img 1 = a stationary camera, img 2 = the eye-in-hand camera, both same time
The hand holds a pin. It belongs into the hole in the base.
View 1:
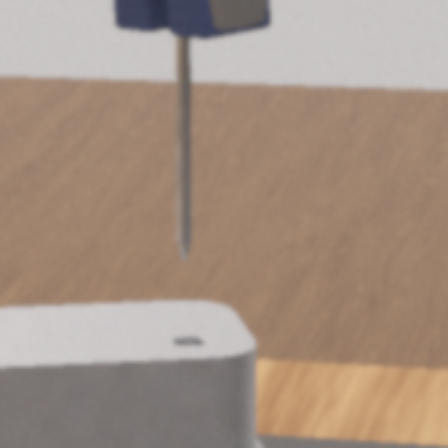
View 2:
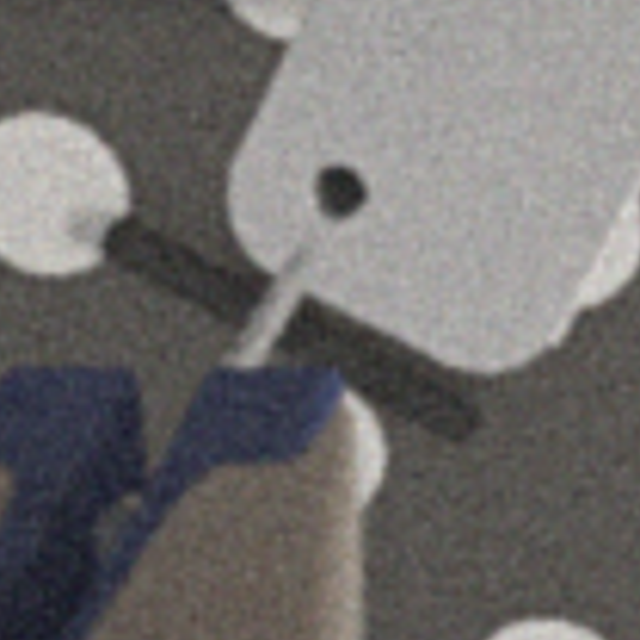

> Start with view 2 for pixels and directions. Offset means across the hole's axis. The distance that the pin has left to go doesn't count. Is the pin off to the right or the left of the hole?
It's off to the right.
